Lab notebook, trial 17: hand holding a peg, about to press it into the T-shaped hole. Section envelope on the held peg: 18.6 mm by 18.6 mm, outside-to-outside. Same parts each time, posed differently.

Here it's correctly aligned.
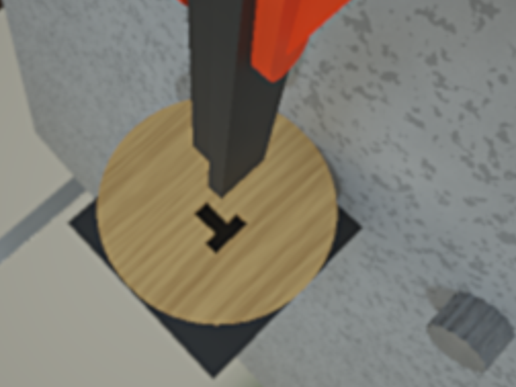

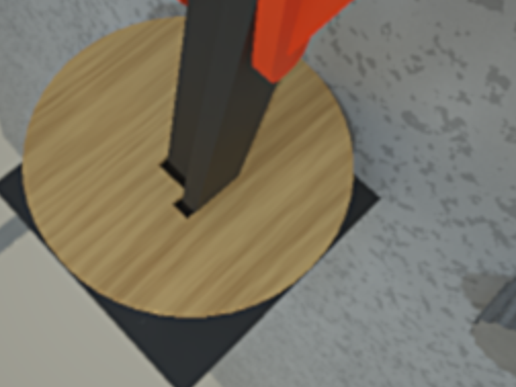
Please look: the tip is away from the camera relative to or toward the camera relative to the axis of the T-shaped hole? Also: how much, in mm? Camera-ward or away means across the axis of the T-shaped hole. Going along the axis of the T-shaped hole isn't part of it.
0.1 mm toward

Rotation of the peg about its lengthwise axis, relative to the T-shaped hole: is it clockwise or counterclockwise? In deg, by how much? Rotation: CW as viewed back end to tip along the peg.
0 degrees

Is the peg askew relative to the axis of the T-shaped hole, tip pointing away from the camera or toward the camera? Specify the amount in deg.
3 degrees toward

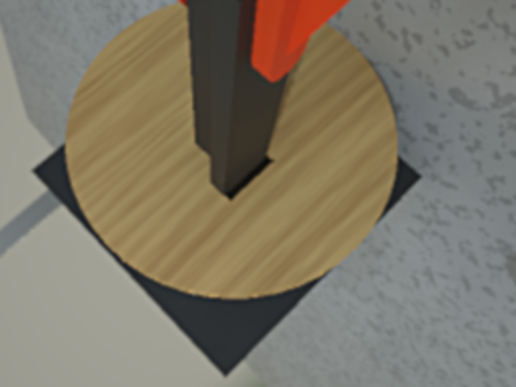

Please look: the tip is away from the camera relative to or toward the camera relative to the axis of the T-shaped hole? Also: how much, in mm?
0.7 mm away

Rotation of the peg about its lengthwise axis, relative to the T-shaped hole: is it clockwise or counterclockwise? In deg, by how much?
0 degrees

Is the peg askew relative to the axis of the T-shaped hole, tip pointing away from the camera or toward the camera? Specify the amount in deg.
1 degree away

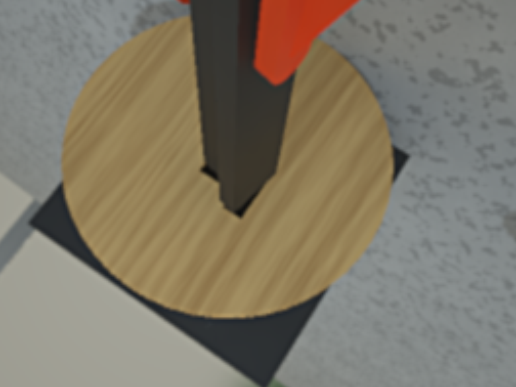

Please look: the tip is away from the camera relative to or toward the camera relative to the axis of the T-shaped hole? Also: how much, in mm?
0.2 mm away

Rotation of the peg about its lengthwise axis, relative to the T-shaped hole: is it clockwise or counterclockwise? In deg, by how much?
12 degrees clockwise

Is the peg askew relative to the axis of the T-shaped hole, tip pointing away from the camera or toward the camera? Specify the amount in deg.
3 degrees toward

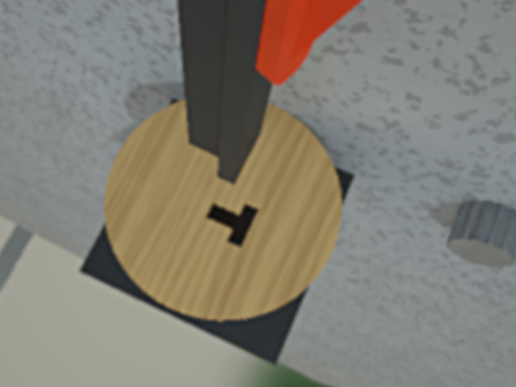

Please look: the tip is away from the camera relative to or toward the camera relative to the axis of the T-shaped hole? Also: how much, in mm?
1.8 mm away

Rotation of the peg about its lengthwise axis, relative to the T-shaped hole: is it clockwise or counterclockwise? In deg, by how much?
1 degree clockwise

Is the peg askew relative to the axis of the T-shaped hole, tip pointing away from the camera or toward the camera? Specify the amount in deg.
3 degrees away

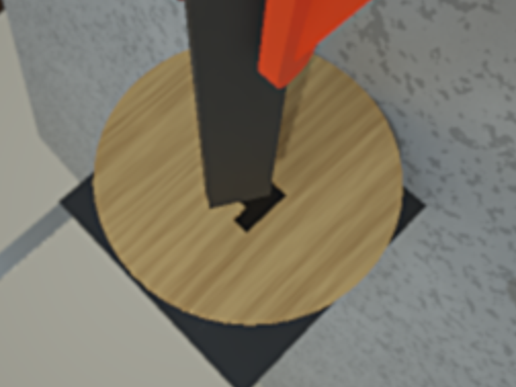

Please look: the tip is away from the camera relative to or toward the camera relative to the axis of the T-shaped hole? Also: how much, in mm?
0.9 mm toward

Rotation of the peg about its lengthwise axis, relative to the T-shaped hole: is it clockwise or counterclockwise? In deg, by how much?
30 degrees clockwise

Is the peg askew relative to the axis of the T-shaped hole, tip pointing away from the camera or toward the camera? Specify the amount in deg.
3 degrees toward

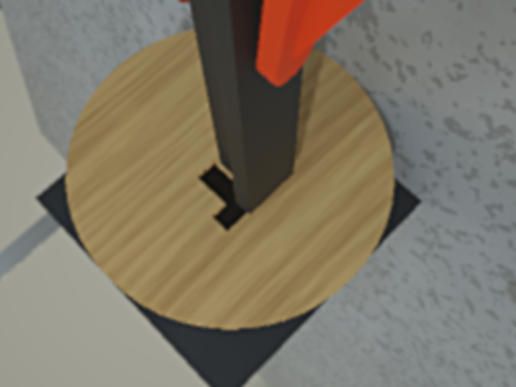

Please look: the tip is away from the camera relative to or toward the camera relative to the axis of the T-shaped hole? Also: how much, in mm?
3.2 mm away

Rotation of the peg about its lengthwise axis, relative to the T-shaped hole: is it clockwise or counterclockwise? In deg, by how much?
0 degrees

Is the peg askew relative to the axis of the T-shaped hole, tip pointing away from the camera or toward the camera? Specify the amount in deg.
3 degrees toward

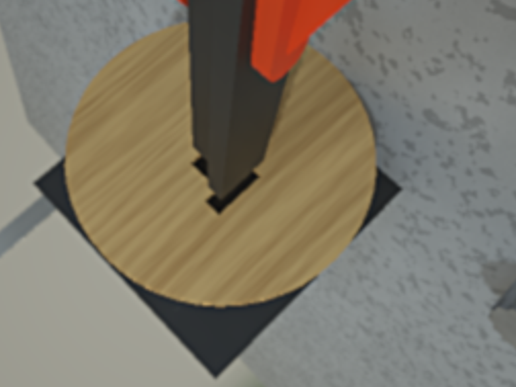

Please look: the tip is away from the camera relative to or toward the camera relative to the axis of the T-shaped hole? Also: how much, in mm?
0.2 mm away

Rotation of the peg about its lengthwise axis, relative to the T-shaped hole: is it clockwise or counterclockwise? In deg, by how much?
0 degrees

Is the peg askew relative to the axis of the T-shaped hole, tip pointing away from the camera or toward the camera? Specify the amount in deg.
0 degrees
